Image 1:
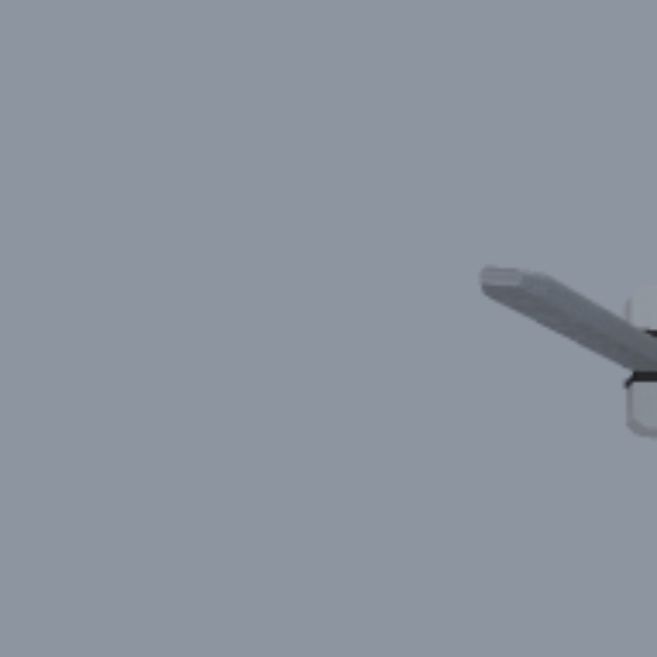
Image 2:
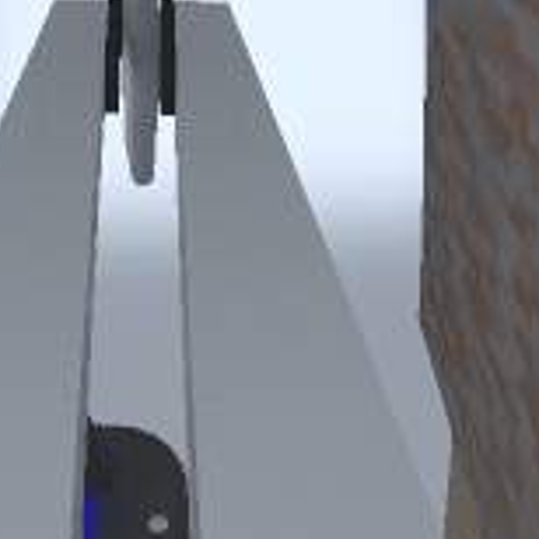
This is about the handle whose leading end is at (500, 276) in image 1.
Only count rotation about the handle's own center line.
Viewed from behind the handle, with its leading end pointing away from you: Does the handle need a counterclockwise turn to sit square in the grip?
No
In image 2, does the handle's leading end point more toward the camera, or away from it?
Away
